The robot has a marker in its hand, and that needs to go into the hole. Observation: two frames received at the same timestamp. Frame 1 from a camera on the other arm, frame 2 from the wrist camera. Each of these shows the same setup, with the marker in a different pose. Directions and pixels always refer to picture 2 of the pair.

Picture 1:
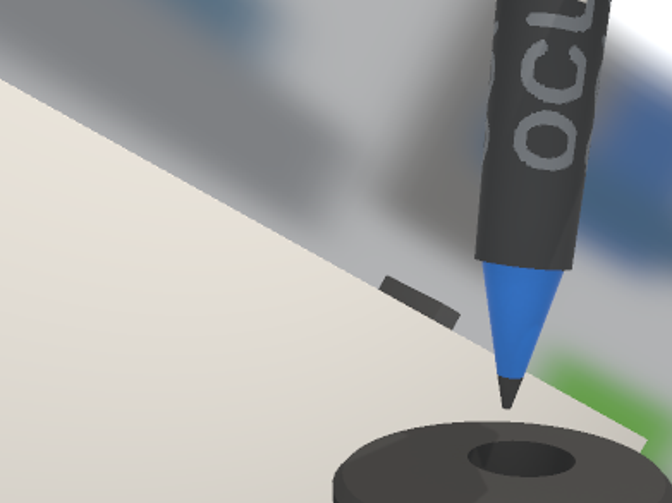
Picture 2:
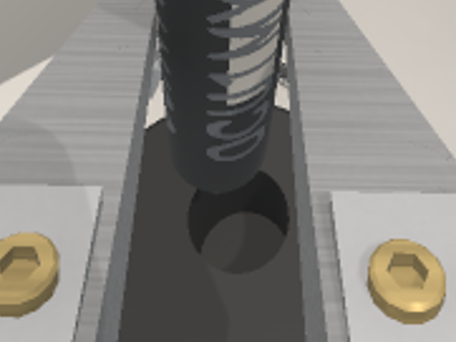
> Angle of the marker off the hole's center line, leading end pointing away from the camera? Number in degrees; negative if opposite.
+6

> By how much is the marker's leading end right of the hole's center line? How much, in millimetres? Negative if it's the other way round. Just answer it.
-3.1
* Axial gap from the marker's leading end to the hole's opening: 8.3 mm

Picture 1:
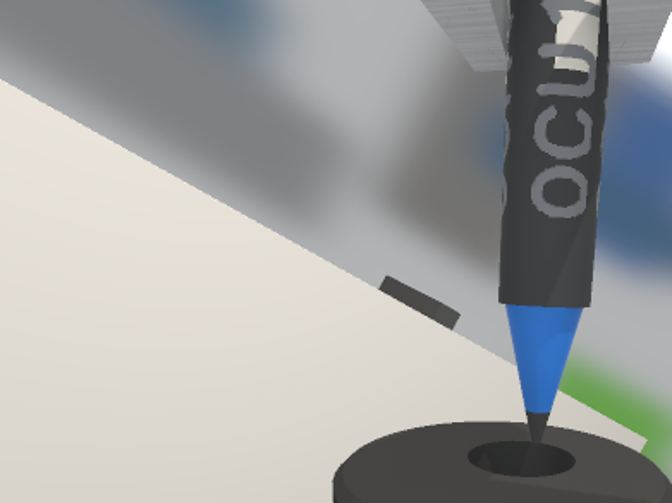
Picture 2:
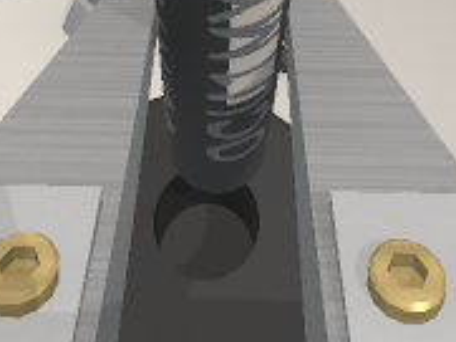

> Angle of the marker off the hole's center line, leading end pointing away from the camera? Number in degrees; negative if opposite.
0

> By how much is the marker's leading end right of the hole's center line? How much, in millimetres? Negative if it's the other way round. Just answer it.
+1.7
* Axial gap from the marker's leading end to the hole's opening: 1.5 mm

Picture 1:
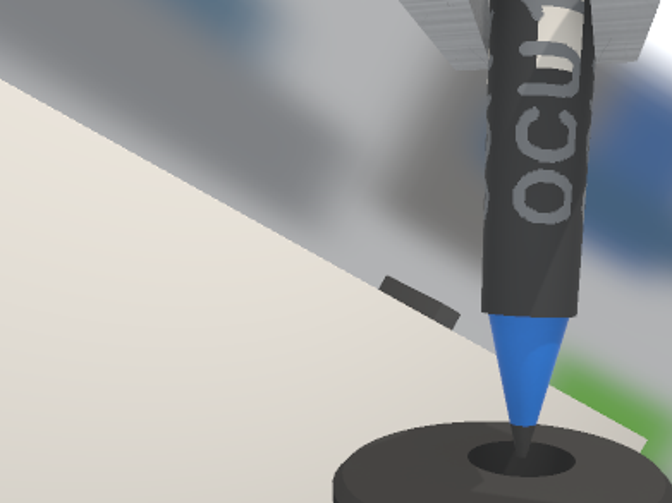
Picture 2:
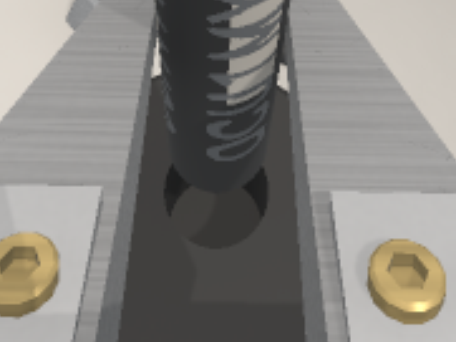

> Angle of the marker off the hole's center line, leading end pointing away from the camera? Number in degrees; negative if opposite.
0

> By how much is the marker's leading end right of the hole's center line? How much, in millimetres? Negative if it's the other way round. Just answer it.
0.0
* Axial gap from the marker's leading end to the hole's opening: 0.1 mm

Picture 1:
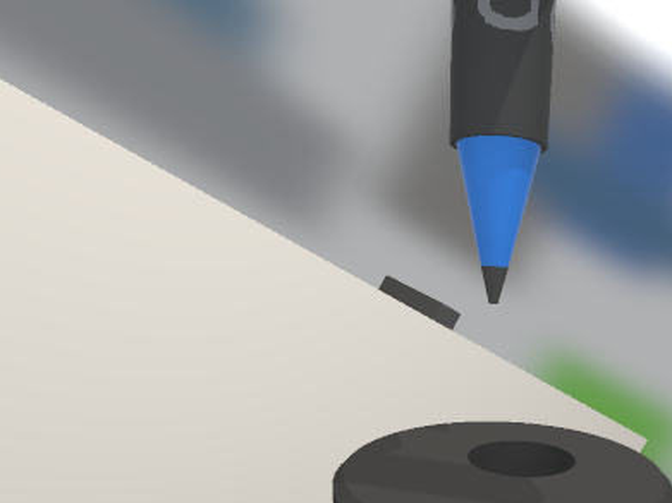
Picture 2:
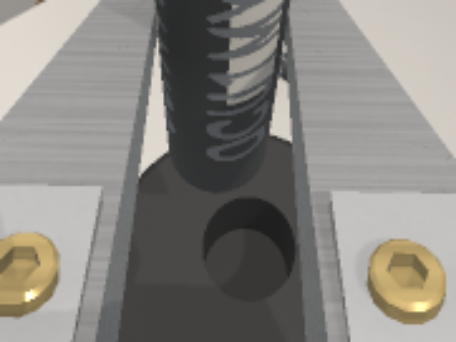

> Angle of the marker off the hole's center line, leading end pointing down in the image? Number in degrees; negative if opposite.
0

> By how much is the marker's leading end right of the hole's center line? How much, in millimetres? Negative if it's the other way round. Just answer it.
-7.0
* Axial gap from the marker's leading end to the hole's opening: 26.4 mm

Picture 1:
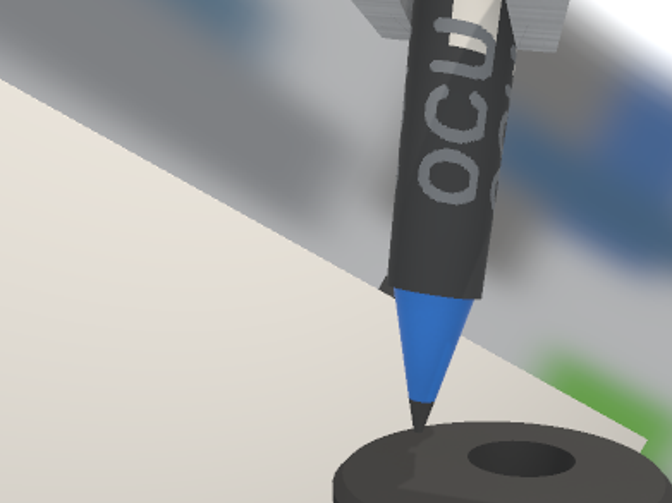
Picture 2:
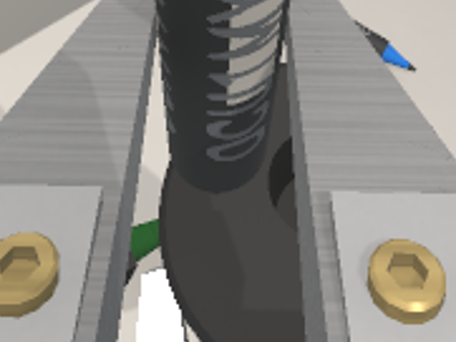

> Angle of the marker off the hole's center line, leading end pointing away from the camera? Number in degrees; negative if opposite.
+1

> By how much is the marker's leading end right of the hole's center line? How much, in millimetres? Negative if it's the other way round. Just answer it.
-19.0
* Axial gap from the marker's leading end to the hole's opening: 3.2 mm
